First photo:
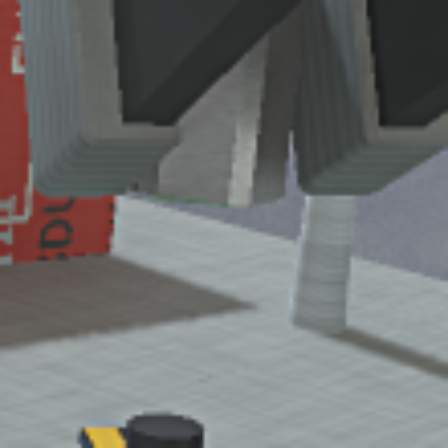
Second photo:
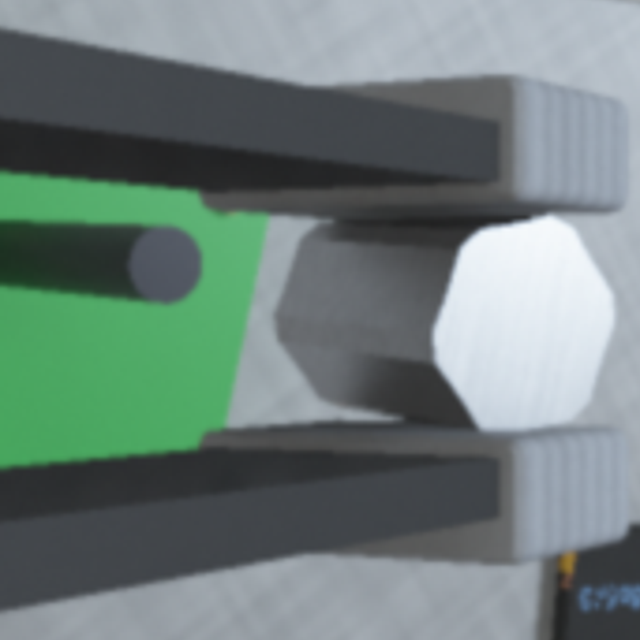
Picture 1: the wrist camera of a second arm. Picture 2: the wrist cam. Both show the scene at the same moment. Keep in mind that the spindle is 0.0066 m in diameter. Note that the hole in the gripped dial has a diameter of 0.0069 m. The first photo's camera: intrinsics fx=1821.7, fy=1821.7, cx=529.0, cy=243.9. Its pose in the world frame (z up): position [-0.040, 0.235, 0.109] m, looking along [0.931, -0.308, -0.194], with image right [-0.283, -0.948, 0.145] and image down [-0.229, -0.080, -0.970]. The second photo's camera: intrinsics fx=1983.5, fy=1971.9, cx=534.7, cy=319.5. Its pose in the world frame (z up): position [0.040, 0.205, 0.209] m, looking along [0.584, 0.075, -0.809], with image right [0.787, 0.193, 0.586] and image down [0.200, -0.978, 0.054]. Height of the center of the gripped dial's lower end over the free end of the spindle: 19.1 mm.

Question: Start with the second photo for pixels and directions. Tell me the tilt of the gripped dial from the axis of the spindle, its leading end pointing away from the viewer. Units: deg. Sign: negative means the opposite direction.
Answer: -2.1

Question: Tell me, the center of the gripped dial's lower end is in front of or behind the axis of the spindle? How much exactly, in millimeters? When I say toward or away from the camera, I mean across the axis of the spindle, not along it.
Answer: behind, 7 mm

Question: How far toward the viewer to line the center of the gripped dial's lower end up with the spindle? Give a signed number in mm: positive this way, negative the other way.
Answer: 7

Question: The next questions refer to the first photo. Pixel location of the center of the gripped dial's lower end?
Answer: [194, 191]

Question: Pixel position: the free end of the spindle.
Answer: [166, 425]

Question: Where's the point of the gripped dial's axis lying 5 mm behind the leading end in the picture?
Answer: [200, 135]

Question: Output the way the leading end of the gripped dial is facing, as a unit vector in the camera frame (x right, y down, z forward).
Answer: [-0.14, 0.98, 0.16]

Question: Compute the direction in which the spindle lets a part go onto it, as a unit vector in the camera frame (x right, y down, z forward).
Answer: [-0.14, 0.97, 0.19]

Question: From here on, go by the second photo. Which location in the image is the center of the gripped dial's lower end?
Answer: [359, 308]

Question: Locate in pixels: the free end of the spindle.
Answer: [166, 264]

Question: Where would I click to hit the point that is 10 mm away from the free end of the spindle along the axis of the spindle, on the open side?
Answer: [222, 268]

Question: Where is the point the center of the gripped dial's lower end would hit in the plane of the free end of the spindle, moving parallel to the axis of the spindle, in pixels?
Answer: [243, 297]

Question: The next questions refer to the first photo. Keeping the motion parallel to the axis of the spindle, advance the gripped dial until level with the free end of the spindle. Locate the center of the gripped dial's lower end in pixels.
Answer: [171, 399]
